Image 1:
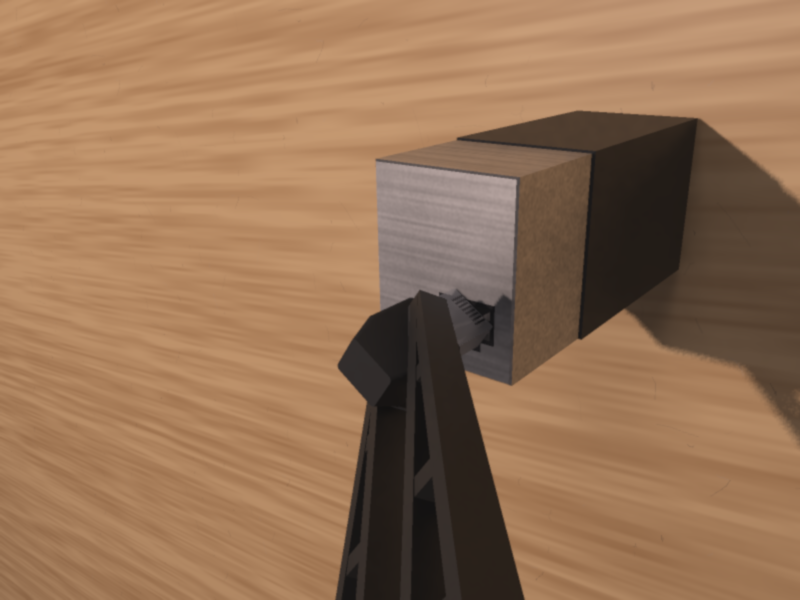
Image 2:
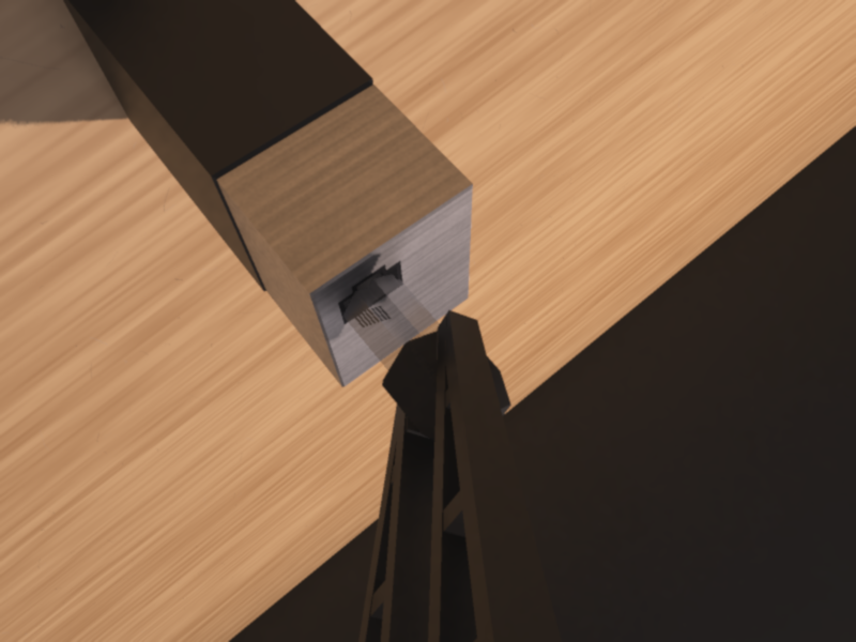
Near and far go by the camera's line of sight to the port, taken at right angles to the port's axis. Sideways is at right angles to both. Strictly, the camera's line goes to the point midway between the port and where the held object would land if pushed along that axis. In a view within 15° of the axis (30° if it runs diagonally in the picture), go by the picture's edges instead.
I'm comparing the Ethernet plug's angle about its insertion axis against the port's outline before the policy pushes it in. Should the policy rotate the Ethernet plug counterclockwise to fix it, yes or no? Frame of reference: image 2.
Yes.
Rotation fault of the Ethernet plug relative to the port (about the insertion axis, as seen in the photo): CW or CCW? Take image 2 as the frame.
CW
